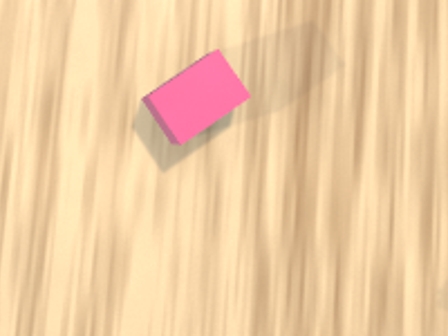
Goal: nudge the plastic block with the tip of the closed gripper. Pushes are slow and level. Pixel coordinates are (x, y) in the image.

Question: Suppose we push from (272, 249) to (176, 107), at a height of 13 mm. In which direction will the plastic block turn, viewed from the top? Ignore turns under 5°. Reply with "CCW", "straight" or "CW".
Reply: CW
